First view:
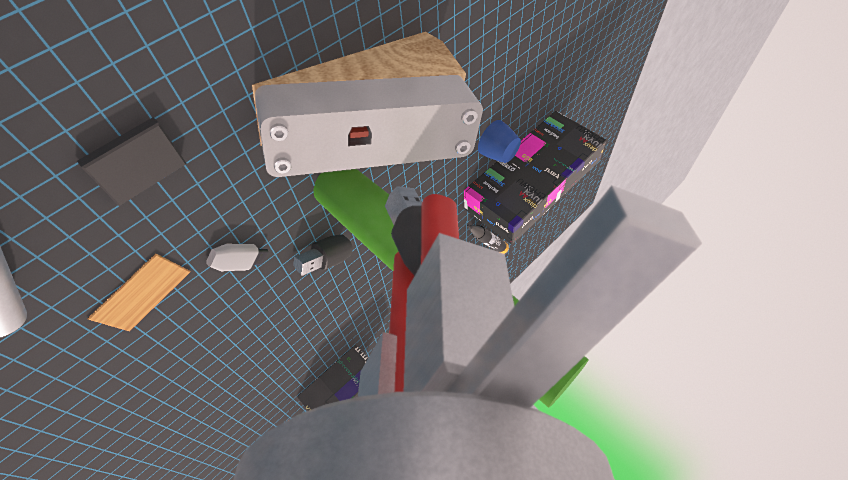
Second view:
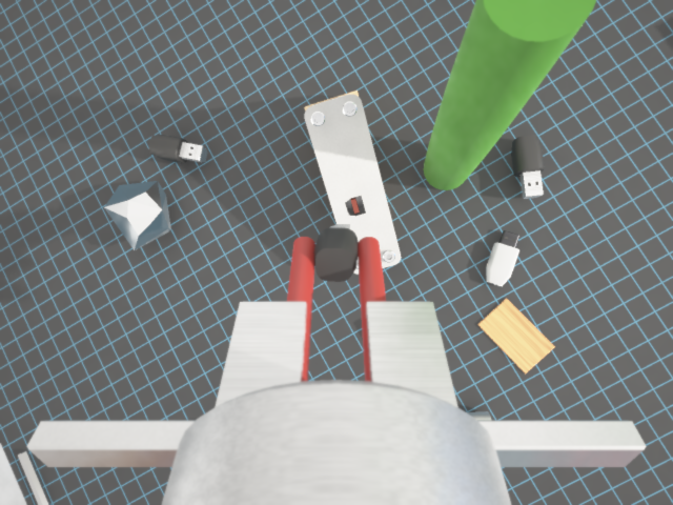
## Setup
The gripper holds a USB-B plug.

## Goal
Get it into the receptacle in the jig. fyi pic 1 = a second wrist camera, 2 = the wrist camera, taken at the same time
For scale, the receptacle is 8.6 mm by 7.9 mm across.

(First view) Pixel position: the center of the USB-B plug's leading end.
(400, 196)
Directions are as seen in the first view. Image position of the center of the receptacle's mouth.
(359, 136)
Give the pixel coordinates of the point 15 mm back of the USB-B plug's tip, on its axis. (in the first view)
(418, 230)
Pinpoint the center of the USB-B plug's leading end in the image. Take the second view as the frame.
(340, 234)
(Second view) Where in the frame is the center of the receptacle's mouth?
(355, 206)
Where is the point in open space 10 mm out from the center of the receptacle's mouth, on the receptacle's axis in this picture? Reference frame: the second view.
(356, 212)
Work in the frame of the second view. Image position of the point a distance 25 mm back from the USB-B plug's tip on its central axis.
(335, 260)
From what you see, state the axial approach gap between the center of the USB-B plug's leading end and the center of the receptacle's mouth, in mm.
40 mm
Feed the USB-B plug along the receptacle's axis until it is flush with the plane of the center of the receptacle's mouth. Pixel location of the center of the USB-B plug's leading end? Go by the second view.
(339, 205)
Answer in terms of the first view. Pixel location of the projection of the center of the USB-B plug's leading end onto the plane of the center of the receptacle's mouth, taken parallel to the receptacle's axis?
(367, 119)
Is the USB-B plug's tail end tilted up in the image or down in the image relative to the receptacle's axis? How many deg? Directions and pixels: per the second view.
Up, 1 degree
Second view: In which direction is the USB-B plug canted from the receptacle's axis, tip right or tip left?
Right
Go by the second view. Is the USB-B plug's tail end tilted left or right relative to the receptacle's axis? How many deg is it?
Left, 4 degrees
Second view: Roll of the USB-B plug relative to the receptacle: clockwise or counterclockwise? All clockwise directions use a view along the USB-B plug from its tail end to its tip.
Clockwise
